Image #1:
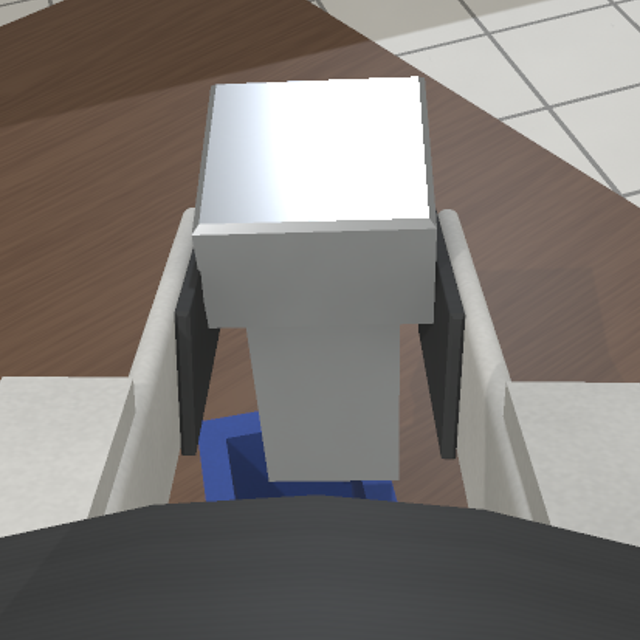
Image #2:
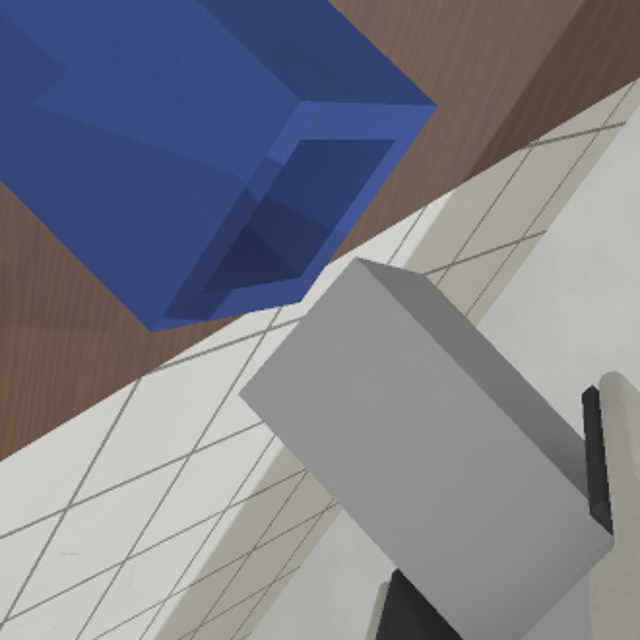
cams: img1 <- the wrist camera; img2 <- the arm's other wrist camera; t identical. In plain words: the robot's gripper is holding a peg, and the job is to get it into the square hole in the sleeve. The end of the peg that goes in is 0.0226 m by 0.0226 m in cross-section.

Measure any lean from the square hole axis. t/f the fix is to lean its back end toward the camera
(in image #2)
false
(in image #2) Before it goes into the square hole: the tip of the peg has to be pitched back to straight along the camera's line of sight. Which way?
Toward the lens
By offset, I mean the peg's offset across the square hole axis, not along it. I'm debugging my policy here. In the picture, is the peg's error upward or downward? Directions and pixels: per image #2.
Downward
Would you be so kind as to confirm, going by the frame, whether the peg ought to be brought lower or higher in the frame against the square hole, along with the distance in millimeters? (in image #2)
Higher, 7.5 mm
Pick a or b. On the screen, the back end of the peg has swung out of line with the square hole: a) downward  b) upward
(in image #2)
a
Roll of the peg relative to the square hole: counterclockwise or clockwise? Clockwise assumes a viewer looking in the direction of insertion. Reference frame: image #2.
Clockwise
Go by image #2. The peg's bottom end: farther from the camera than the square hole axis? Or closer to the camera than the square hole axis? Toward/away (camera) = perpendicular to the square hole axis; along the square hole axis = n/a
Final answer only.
Farther
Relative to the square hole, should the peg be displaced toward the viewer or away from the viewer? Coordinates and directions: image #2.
Toward the viewer
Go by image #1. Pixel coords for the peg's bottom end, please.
(334, 427)
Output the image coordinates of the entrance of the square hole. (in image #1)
(295, 476)
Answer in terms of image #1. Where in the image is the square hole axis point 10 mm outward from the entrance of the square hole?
(291, 443)
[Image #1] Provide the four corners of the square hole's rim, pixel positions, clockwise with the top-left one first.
(225, 438), (345, 416), (371, 517), (241, 541)
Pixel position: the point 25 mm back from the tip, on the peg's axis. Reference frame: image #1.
(328, 338)
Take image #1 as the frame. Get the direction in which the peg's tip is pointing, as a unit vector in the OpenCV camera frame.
[0.07, 0.68, 0.73]
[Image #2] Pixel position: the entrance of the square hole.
(300, 215)
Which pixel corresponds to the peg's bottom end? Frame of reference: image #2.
(334, 331)
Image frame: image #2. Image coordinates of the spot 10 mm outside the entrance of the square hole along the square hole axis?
(355, 268)
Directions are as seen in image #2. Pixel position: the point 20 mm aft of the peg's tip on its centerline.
(439, 442)
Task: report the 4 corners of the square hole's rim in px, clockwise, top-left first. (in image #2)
(300, 139), (396, 139), (300, 277), (199, 295)
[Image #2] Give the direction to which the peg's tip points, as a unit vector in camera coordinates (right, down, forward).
[-0.68, -0.72, 0.14]
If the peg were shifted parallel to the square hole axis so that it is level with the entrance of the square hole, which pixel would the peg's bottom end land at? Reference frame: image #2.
(266, 263)
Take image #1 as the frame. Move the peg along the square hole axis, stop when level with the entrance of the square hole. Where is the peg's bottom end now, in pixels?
(338, 470)
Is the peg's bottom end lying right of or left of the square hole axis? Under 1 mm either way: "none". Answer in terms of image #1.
Right
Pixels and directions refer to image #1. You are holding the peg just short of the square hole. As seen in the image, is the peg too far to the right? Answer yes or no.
Yes
